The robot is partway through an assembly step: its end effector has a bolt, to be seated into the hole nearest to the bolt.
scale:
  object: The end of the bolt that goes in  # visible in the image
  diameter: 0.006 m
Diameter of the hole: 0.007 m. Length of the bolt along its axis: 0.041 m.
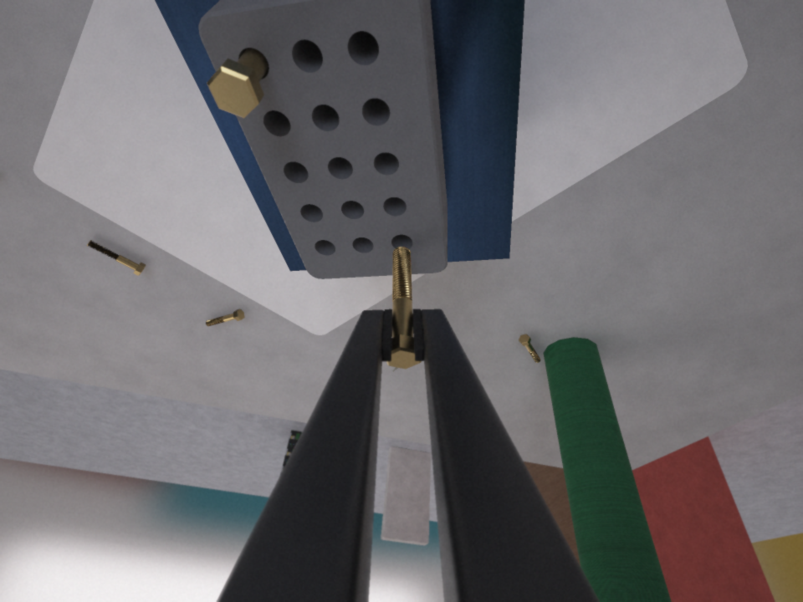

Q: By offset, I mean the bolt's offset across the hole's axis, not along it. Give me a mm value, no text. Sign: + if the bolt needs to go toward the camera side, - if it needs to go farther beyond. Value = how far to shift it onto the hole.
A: 2
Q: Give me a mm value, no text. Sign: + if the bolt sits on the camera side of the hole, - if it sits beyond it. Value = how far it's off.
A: -2
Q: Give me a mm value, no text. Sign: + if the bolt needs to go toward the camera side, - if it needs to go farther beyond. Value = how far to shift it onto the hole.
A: 2
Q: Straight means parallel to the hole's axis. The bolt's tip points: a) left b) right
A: a
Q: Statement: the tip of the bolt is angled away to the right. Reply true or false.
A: false
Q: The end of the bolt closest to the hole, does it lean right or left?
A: It leans left.
